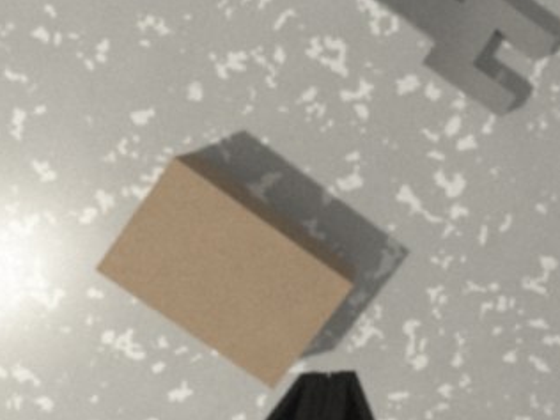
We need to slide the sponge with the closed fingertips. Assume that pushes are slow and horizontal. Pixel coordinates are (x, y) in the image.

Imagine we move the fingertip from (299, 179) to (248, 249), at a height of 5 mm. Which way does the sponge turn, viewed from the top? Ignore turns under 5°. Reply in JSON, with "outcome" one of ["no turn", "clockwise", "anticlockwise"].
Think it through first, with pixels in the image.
In the image, it goes mostly down.
The center of mass is at (232, 268). Projected to the push's height, it's at (237, 263).
The push's line passes through the center of mass.
Pushing down, through the center of mass, slides it with almost no turn.
Answer: {"outcome": "no turn"}
